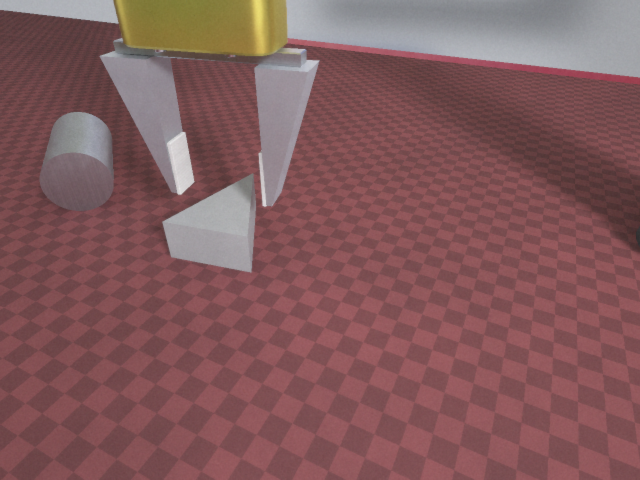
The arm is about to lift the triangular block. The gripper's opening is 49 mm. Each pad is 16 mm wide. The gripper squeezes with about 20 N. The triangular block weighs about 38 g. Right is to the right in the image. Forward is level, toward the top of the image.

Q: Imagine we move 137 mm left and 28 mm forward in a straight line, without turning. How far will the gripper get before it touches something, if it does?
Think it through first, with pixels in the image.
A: Path of the gripper's tip: [227, 193] to [16, 169]
Height above the table: 31 mm to 31 mm
After 76 mm, a finger hits the solid steel rod at [65, 153].
Answer: About 76 mm
